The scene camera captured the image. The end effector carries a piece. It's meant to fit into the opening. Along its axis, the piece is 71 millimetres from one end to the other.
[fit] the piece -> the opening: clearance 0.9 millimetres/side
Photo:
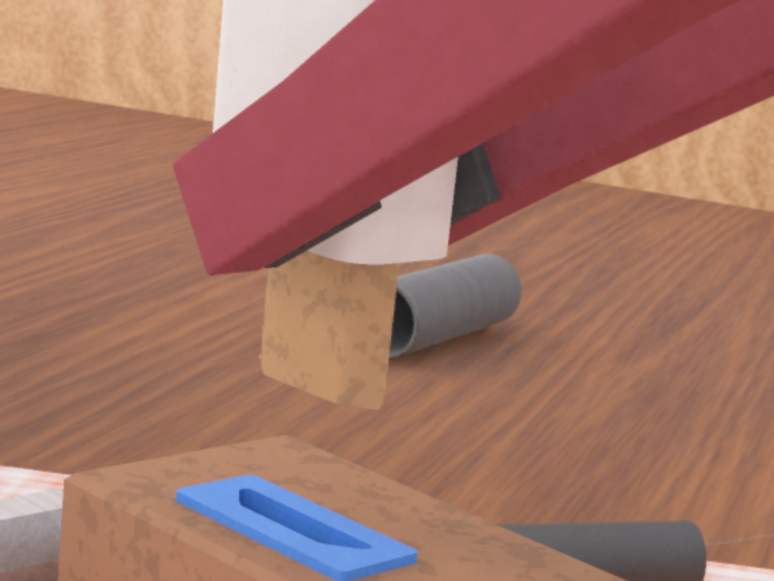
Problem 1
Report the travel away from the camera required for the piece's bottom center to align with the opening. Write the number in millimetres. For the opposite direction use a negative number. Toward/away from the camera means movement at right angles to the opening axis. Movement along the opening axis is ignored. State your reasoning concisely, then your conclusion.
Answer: Bottom at (310, 387), opening at (294, 519)
Gap along the axis ≈ 18.5 mm
Pushed straight in, it lands at (297, 522)
Its miss has a component of 1.8 px nearer to the camera
Scale that way ≈ 2.64 px/mm
Offset = 1.8 / 2.64 = 0.7 mm
Answer: +0.7
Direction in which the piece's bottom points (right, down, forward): [-0.12, 0.96, 0.26]
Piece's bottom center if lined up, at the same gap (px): (307, 385)
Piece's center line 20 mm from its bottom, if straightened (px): (324, 235)
